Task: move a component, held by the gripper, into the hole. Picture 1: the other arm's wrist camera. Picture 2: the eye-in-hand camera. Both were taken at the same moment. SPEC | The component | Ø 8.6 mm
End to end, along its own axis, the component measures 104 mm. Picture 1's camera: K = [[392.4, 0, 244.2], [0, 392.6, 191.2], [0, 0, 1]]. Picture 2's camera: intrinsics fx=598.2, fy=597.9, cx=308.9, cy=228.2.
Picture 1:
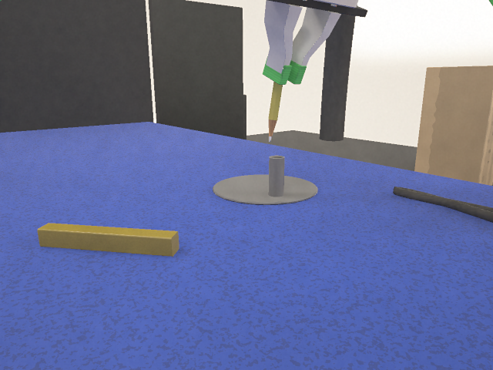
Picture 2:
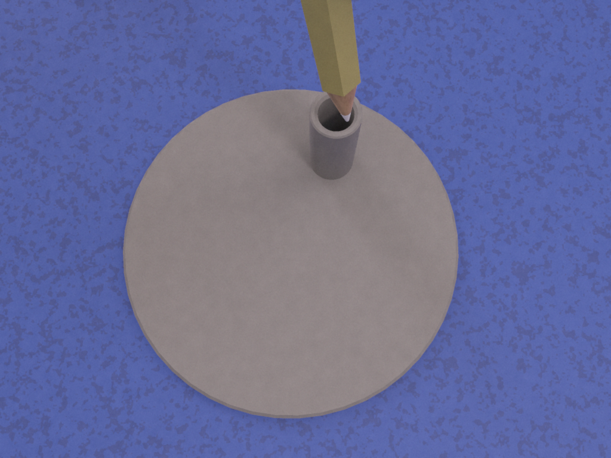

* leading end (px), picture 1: (269, 141)
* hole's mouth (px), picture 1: (276, 156)
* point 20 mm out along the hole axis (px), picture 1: (277, 132)
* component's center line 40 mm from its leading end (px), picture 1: (276, 92)
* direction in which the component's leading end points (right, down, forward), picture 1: [-0.13, 0.97, 0.22]
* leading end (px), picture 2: (347, 119)
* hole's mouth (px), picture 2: (336, 112)
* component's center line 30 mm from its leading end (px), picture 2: (333, 41)
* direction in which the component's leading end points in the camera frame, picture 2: [0.14, 0.27, 0.95]
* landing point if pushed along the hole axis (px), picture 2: (344, 139)
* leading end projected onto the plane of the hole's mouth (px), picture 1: (269, 156)
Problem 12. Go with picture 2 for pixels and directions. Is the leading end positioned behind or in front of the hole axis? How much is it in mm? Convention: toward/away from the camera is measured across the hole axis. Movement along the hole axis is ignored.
in front, 6.6 mm
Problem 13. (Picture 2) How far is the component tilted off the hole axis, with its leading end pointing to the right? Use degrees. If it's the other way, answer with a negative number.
8
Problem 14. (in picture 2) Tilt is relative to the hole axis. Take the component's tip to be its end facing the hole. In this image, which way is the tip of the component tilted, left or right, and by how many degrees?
Right, 8 degrees
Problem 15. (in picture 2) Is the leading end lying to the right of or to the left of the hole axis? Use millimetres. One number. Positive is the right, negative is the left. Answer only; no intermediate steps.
2.7
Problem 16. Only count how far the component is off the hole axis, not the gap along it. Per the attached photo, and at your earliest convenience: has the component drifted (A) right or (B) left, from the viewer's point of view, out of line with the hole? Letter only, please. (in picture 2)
A
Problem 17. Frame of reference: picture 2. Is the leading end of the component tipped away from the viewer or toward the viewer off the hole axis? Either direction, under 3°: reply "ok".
ok
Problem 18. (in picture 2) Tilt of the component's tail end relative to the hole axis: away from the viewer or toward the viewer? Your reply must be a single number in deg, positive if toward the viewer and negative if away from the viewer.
-2
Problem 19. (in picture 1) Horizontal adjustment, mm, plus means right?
6.2 mm
